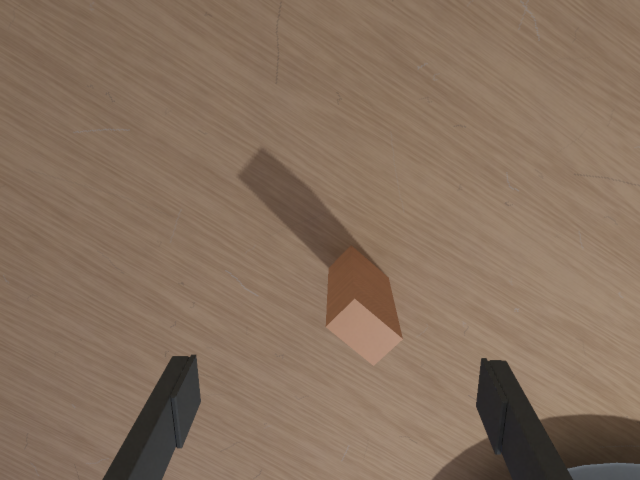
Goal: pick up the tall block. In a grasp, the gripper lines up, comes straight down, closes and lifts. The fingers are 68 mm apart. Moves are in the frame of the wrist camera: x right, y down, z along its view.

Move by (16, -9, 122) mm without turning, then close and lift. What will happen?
It's held firmly, and lifts cleanly.
